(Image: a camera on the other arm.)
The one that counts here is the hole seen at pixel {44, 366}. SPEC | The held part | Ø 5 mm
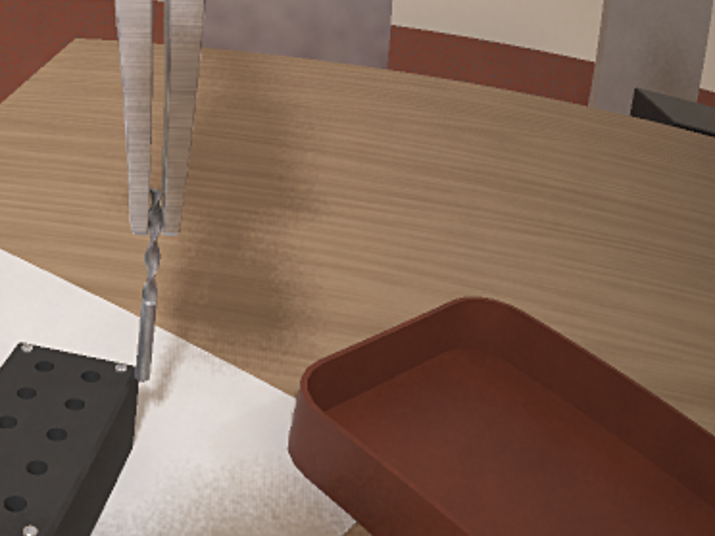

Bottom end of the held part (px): [142, 378]
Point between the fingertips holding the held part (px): [153, 229]
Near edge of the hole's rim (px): [43, 371]
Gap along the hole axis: 1.3 mm
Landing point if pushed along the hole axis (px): [142, 381]
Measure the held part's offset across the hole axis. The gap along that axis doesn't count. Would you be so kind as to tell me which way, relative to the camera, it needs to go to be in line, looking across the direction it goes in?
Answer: Away from the camera
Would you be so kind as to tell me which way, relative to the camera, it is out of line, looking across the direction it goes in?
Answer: Toward the camera
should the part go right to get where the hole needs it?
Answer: no
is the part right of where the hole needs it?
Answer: yes
